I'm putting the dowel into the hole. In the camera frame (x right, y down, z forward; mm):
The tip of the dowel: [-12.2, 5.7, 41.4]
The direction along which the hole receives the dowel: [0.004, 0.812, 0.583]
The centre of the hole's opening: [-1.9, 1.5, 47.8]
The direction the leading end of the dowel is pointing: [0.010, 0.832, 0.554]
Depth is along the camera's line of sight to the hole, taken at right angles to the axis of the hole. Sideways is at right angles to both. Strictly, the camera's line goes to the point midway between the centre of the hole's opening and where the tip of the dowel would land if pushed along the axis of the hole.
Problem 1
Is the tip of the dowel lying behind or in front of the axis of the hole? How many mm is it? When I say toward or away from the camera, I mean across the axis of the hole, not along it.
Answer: 5.4 mm in front
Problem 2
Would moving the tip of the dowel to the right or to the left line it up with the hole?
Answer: right
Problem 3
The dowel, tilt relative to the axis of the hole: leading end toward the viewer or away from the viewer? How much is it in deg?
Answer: 2 degrees toward
